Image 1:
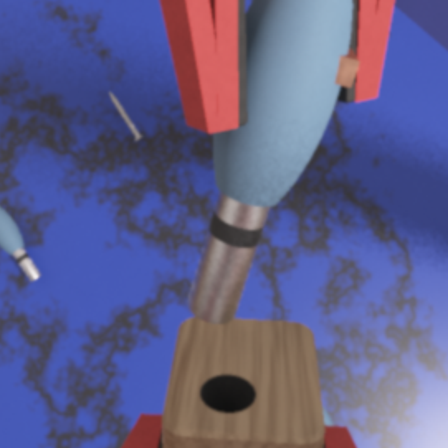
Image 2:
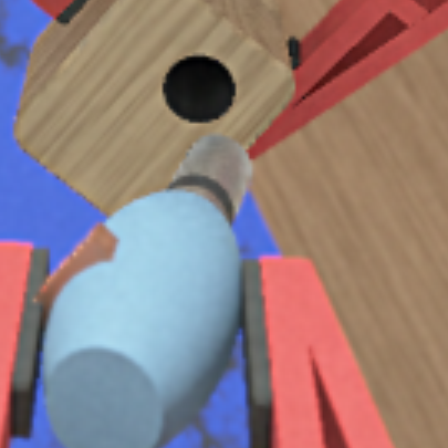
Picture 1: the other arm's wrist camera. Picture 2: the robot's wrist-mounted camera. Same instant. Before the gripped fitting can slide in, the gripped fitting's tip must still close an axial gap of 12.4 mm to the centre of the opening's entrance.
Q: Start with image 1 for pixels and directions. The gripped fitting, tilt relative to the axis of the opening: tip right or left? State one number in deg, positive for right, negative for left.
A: -14
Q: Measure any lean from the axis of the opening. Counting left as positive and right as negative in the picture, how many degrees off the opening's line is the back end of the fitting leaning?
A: -14°
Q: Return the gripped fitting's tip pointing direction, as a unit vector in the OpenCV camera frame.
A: [-0.25, 0.91, 0.32]
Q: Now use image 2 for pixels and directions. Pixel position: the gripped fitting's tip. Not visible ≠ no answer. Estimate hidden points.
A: (218, 167)
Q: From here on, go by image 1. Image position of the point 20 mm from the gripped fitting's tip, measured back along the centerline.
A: (254, 168)
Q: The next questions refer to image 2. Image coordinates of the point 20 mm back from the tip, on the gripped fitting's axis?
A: (177, 253)
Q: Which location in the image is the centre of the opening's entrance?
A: (199, 89)
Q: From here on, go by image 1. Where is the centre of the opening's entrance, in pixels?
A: (227, 393)
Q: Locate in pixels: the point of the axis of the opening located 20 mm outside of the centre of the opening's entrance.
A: (231, 259)
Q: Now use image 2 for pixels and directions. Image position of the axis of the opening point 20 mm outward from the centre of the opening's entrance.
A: (203, 188)
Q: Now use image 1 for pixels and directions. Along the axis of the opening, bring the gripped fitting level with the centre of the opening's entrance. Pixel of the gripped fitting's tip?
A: (209, 389)
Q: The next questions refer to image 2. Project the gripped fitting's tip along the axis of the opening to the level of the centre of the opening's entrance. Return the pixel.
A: (214, 107)
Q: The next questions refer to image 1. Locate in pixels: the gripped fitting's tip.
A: (211, 309)
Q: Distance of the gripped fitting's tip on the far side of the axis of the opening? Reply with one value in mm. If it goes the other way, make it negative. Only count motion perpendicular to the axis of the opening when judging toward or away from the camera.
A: 0.6
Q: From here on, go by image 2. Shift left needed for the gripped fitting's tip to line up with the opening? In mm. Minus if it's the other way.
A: 1.5
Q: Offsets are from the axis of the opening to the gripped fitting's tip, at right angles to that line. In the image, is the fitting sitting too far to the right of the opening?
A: Yes
